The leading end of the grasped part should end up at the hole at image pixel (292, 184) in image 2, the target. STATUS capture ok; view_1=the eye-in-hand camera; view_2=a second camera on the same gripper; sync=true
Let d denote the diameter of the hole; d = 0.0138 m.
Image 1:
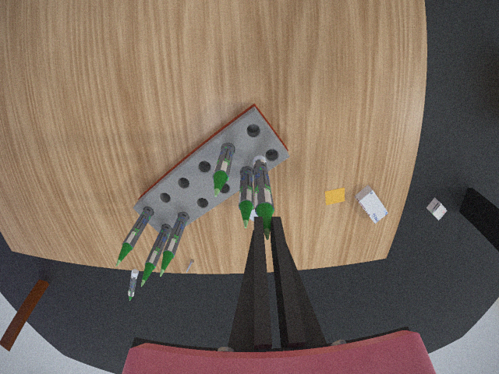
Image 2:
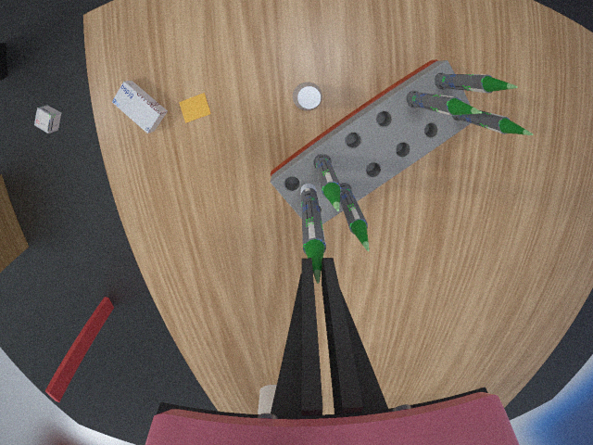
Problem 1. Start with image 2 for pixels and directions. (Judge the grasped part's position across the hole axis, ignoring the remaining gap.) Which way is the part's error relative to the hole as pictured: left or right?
Right

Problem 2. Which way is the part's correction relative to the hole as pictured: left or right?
Left

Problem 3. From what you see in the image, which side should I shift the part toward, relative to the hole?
The left
